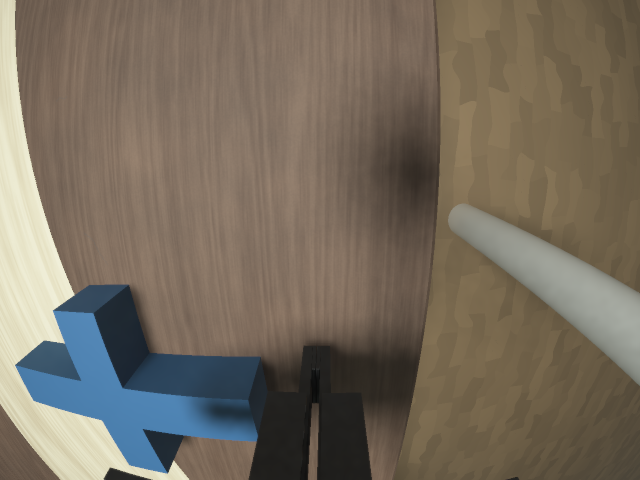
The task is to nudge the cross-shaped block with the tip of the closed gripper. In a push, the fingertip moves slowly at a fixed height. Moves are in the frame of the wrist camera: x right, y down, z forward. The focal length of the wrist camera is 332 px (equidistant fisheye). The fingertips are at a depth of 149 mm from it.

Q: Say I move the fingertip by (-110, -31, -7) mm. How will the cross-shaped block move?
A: It slides, and turns counterclockwise by about 40° (seen from above).
